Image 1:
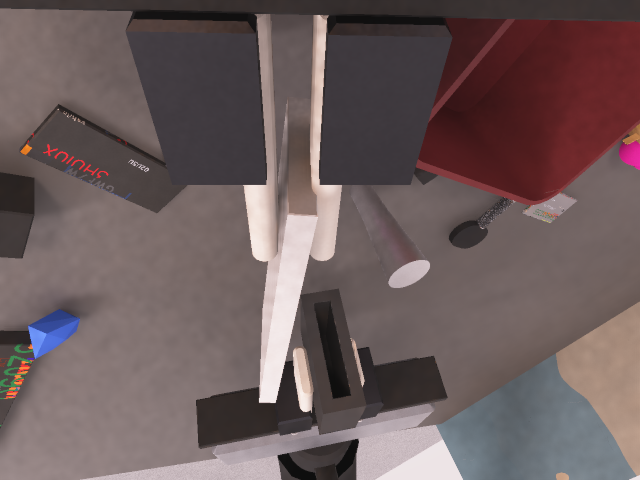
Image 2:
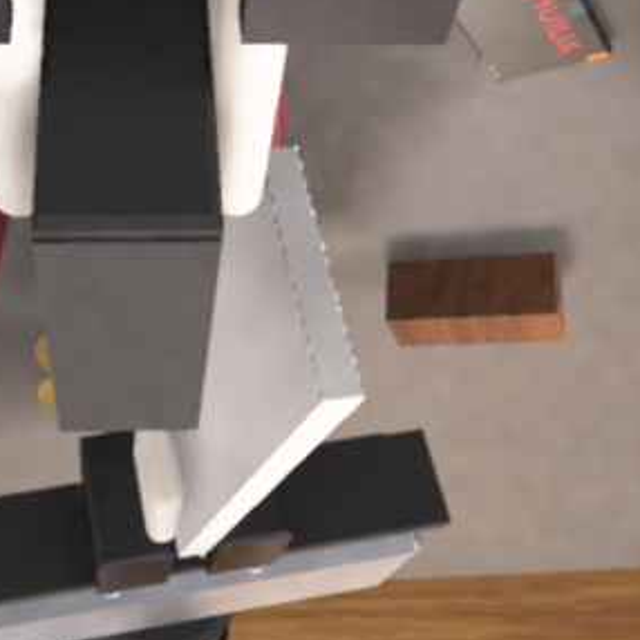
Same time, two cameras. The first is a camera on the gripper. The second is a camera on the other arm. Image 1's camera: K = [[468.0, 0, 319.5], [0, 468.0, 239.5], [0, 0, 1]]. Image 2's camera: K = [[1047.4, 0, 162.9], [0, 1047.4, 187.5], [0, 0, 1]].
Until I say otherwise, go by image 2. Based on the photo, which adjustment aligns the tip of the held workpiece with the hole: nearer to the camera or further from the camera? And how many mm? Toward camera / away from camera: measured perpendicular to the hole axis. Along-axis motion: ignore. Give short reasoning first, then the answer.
Image 2: leading end at (308, 265), hole at (127, 256)
Image 1: leading end at (268, 353), hole at (331, 346)
Let g be the gap along the axis, d the offset away from image 2's camera, and s the offset to the right in image 2
s ≈ 22.7 mm
In image 2 it looks 1.4 mm out along the axis: 0.53 g - 0.84 d + 0.14 s = 1.4
In image 1 it looks -5.9 mm out along the axis: 0.33 g + 0.82 d - 0.47 s = -5.9
Solving: g = 3.6 mm, d = 4.4 mm
=> Nearer, 4.4 mm
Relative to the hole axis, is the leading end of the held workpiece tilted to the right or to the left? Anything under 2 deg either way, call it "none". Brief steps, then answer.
Leading end at (308, 265)
50 mm back along its center line: (223, 393)
If it were straight, that would be at (267, 421)
The difference has a component of 47.1 px to the left
At about 5.99 px/mm, that's 47.1 / 5.99 = 7.9 mm
Its tail end leans asin(7.9 / 50) = 9° that way, so its leading end points to the right
=> Right
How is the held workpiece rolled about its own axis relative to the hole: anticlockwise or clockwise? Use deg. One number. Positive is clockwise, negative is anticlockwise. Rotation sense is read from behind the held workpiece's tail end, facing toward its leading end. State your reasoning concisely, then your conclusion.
Across its leading end, its midline runs from (288, 267) to (328, 263)
Matched to the hole, that would run from (287, 264) to (329, 266)
So it's rolled about 9° clockwise
=> 9
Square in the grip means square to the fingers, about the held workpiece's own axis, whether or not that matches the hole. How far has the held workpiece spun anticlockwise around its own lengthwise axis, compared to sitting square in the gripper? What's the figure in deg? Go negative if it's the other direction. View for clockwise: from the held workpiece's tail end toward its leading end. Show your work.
Across its leading end, its midline runs from (288, 267) to (328, 263)
Square in the fingers, that would run from (288, 267) to (328, 263)
So it's rolled about 0°
=> 0
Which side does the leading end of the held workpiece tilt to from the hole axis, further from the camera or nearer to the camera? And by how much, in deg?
Nearer, 4 deg
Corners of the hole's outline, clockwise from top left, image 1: (313, 303), (329, 300), (351, 395), (333, 398)
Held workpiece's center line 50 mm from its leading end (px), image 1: (281, 274)
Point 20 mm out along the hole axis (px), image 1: (334, 326)
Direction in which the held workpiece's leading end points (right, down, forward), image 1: [-0.15, 0.62, 0.77]
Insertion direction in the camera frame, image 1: [-0.03, 0.53, 0.85]
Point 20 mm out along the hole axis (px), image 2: (128, 332)
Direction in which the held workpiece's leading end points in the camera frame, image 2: [0.17, -0.50, -0.85]
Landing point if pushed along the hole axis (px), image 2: (312, 250)
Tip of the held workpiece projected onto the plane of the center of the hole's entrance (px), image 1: (269, 356)
